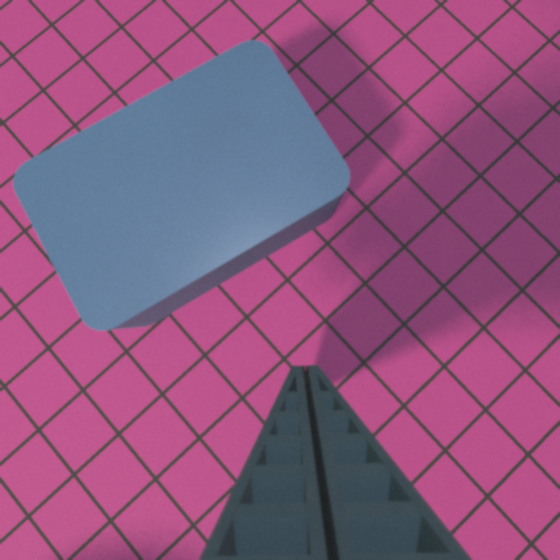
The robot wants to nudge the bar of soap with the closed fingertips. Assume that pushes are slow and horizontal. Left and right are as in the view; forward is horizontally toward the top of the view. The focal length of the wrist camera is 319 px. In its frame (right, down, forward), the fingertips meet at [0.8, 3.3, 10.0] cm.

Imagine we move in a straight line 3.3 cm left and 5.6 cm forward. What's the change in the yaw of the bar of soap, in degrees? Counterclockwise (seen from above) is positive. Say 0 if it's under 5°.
0
